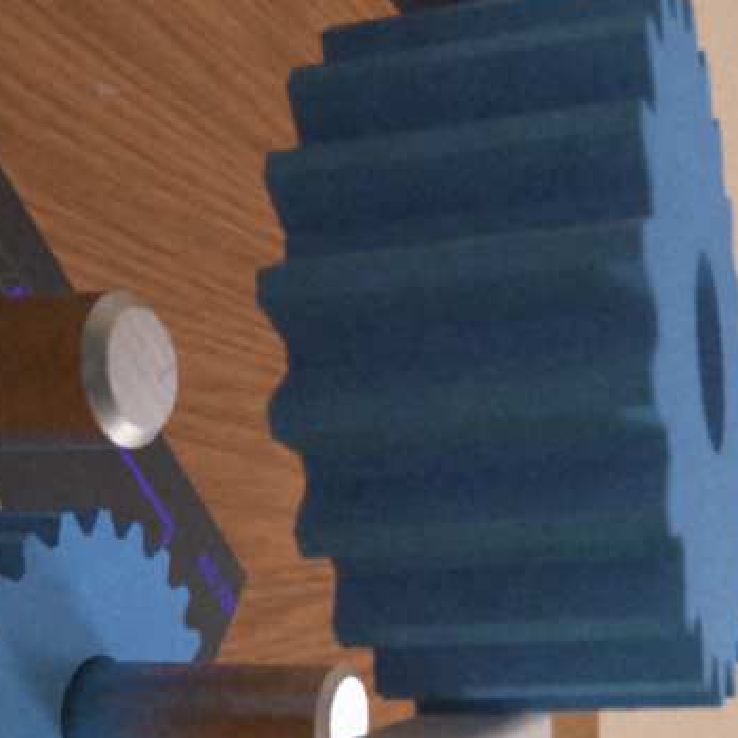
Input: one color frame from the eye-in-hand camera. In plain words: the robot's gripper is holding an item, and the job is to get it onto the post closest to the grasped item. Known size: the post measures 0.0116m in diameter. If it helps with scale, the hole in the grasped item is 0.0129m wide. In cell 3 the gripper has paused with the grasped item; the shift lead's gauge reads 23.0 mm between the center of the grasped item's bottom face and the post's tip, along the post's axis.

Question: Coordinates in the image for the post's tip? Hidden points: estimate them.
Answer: (144, 369)
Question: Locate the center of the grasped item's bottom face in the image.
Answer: (421, 379)
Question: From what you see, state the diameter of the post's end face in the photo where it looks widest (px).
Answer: 125
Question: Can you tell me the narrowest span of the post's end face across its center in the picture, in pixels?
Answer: 69
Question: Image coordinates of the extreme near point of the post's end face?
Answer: (107, 370)
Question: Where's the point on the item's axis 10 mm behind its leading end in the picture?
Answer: (565, 366)
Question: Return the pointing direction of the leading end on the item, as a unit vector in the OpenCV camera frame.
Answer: [-0.97, 0.05, 0.23]
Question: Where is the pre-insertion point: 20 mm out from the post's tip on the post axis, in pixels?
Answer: (399, 359)
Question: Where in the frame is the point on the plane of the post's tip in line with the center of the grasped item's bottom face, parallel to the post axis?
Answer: (114, 390)
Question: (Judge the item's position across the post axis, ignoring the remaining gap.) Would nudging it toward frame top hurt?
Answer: No
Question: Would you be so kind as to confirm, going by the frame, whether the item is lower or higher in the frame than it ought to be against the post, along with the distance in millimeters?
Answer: Lower, 1.4 mm
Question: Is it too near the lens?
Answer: Yes
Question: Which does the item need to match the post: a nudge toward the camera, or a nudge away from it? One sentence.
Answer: It needs a nudge away from the camera.
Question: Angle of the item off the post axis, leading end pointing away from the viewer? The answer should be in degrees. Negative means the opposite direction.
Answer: 0
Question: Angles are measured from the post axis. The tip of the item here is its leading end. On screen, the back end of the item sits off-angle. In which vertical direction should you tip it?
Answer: Down
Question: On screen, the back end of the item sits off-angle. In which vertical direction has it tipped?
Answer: Up
